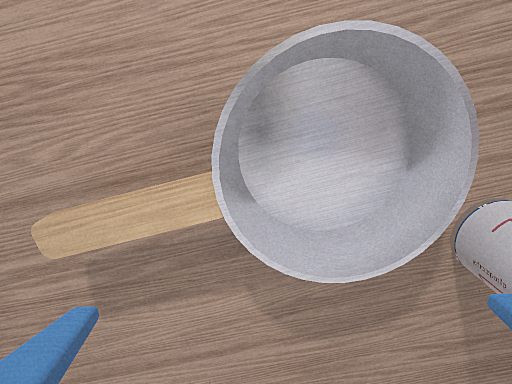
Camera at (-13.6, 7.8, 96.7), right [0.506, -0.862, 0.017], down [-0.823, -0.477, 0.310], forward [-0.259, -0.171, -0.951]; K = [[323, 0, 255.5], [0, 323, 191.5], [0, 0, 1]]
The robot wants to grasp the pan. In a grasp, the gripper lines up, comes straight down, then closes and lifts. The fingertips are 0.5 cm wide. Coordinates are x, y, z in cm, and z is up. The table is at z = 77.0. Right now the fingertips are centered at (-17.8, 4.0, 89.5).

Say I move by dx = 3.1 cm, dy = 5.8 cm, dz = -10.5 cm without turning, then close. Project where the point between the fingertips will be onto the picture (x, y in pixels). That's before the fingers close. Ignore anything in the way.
(204, 84)

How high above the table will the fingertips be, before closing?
2.0 cm

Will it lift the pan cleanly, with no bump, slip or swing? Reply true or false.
false

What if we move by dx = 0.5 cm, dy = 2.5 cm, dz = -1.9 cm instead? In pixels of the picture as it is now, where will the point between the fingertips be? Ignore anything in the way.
(226, 219)
